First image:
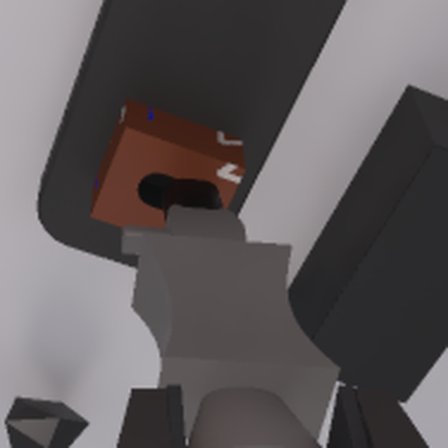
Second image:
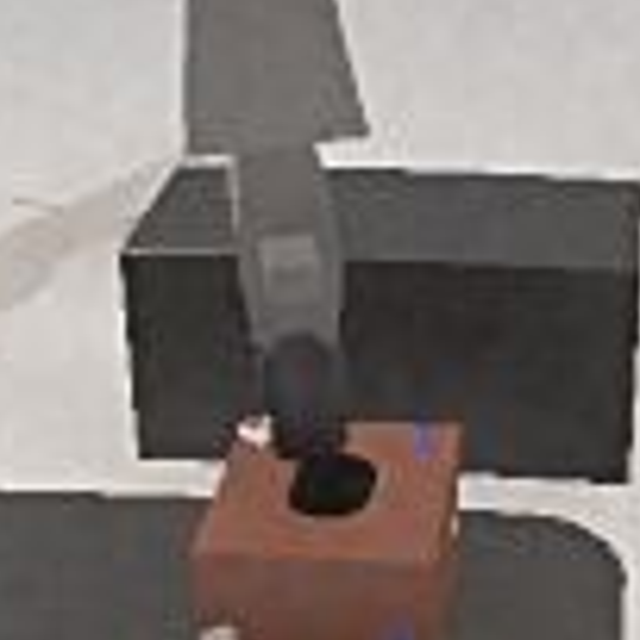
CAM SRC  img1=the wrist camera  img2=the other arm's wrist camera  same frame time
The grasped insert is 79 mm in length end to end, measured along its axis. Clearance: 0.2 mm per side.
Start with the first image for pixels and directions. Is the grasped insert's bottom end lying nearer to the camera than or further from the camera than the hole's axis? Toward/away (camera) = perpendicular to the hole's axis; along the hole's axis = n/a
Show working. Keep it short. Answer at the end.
The first image: tip at (190, 195), hole at (166, 193)
The second image: tip at (308, 436), hole at (332, 485)
Let g be the gap along the axis, d the offset away from the first image's camera, and s the offset to the right in the first image
s ≈ 4.3 mm
In the first image it looks 0.5 mm out along the axis: 0.49 g + 0.87 d - 0.02 s = 0.5
In the second image it looks 4.3 mm out along the axis: 0.87 g + 0.13 d + 0.48 s = 4.3
Solving: g = 2.7 mm, d = -0.8 mm
So: Nearer
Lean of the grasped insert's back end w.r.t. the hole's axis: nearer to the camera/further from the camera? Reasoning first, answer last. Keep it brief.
If it were straight, the grasped insert would be seen about 29° from end-on
It's seen about 27° from end-on
Its back end leans 29 - 27 = 2° nearer to the camera, so its tip points further from the camera
So: Nearer
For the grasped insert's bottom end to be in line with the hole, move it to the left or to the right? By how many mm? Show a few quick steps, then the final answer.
Tip at (190, 195), hole at (166, 193)
Gap along the axis ≈ 2.7 mm
Pushed straight in, it lands at (189, 188)
Its miss has a component of 23.1 px to the right
Scale that way ≈ 5.37 px/mm
Offset = 23.1 / 5.37 = 4.3 mm
So: Left, 4.3 mm
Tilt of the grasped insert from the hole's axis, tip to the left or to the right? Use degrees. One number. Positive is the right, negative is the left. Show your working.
Tip at (190, 195)
50 mm back along its center line: (228, 348)
If it were straight, that would be at (200, 362)
The difference has a component of 28.4 px to the right
At about 6.77 px/mm, that's 28.4 / 6.77 = 4.2 mm
Its back end leans asin(4.2 / 50) = 5° that way, so its tip points to the left
So: -5
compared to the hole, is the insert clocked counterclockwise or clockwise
counterclockwise
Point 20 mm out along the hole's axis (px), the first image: (168, 251)
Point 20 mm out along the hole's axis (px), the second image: (325, 270)
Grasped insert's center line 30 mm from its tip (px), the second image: (268, 101)
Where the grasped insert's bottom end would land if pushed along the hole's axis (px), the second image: (309, 463)
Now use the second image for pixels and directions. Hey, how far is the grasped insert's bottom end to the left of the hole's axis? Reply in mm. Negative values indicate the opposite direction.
+1.9
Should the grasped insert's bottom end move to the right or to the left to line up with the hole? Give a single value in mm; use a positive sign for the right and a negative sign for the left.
+1.9
